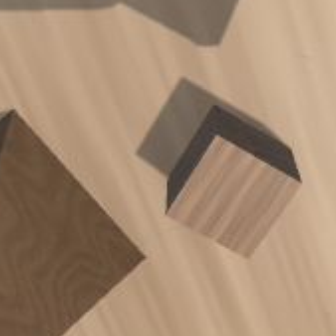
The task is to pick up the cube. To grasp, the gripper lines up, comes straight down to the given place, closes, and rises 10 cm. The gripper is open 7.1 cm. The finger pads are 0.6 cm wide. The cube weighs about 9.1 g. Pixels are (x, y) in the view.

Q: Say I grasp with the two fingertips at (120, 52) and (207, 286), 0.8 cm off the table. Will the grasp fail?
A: Yes
